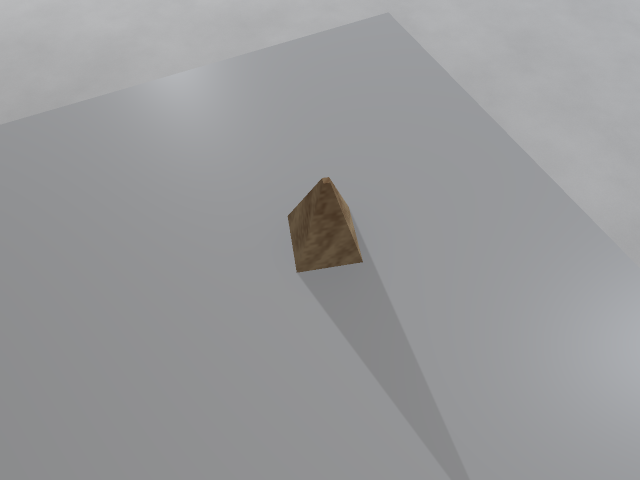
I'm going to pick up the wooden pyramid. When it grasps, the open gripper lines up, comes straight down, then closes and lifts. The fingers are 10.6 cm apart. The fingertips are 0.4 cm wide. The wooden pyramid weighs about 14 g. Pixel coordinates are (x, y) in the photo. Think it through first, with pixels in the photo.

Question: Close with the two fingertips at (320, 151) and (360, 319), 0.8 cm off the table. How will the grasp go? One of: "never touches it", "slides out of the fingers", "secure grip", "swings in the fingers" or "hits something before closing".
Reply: Way in: clear.
The fingers overlap it by 3.0 cm from their tips.
Width at the pads: 3.0 cm
Once gripped, the pads press on it about 20° from head-on.
Weight: about 14 g
Center of mass: (324, 225), 0.8 cm horizontally from the middle of where it's gripped
The pads can hold that.
Answer: secure grip
